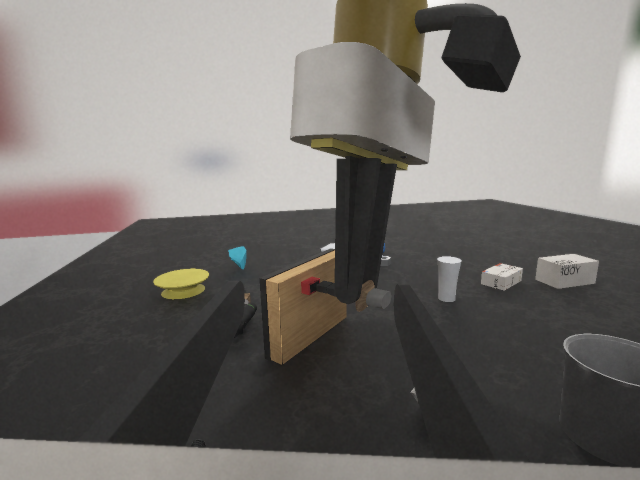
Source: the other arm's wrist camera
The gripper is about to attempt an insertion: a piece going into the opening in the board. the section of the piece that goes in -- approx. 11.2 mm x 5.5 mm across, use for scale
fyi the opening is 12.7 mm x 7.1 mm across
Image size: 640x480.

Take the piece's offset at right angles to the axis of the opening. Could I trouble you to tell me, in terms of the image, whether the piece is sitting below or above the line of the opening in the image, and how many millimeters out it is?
Above, 1.8 mm
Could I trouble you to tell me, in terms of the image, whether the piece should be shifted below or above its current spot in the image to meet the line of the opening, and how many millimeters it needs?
Below, 1.8 mm
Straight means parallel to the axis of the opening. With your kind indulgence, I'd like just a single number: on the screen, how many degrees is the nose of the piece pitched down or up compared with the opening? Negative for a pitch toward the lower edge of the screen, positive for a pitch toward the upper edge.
-2°
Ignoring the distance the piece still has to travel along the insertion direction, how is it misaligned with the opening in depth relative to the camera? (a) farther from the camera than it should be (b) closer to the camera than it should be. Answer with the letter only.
a
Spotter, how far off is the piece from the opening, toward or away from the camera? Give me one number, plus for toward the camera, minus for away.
-4.1 mm
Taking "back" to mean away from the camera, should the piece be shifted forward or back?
forward
